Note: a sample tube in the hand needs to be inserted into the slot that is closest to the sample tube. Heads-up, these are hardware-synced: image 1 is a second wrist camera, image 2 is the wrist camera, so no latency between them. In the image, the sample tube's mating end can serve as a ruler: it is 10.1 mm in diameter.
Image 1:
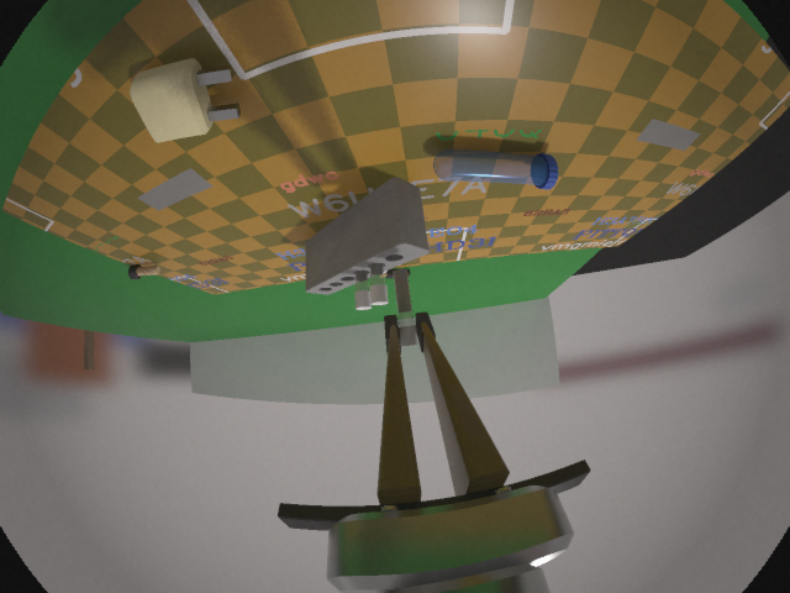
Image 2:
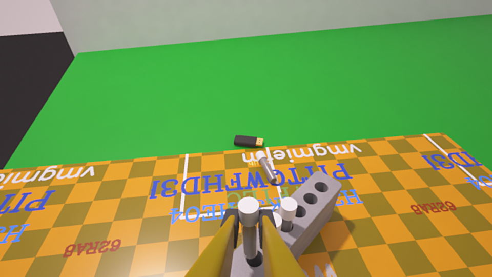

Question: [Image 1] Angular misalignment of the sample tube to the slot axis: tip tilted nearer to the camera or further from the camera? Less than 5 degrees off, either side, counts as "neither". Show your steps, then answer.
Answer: If it were straight, the sample tube would be seen about 73° from end-on
It's seen about 76° from end-on
Its back end leans 76 - 73 = 3° further from the camera, so its tip points nearer to the camera
Final answer: neither
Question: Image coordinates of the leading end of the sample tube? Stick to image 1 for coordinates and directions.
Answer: [400, 270]
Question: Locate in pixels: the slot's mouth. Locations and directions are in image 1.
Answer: [394, 258]
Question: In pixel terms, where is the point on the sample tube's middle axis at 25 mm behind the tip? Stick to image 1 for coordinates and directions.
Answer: [404, 307]
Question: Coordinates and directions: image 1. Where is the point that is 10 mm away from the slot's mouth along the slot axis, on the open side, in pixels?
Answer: [395, 271]
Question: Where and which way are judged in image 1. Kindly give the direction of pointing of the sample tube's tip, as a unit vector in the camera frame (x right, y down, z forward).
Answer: [-0.11, -0.98, 0.15]
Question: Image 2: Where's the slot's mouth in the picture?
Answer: [254, 258]
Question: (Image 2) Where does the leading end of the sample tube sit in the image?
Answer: [250, 252]
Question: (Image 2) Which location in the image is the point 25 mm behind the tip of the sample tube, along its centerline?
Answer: [249, 231]
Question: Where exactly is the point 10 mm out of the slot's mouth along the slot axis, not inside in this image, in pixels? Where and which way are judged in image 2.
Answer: [254, 251]
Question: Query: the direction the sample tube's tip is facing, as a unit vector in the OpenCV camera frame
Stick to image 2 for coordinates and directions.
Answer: [0.02, 0.82, 0.58]
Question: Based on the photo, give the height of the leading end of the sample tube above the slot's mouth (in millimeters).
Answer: 9.5 mm
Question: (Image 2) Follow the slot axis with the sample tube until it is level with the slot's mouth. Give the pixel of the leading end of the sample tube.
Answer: [250, 259]
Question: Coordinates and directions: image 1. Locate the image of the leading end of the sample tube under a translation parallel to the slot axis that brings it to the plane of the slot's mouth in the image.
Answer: [398, 257]
